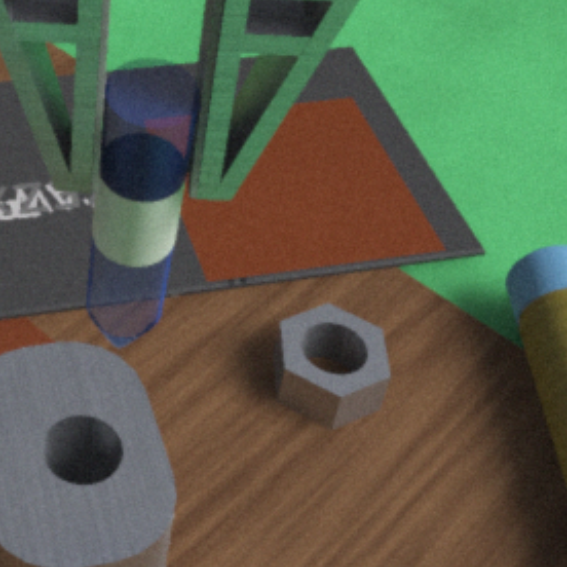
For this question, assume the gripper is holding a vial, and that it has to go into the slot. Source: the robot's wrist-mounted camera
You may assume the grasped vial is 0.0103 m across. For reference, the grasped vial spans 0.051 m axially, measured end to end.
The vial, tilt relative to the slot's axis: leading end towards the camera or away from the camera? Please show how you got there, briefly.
If it were straight, the vial would be seen about 40° from end-on
It's seen about 31° from end-on
Its top leans 40 - 31 = 9° towards the camera, so its leading end points away from the camera
Answer: Away
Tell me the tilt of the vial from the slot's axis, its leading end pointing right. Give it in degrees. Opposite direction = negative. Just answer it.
-1
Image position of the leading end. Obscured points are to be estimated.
(119,339)
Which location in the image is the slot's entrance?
(82,449)
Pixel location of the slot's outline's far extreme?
(85,415)
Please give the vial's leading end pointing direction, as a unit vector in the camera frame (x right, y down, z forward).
[-0.03, 0.67, 0.74]
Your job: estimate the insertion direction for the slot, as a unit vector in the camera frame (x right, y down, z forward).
[-0.03, 0.78, 0.63]
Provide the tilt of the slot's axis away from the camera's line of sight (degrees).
35 degrees
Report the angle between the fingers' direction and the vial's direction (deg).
10 degrees
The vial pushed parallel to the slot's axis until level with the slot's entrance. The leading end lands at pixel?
(108,458)
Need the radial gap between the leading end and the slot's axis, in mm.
4.3 mm
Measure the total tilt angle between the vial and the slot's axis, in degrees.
9 degrees
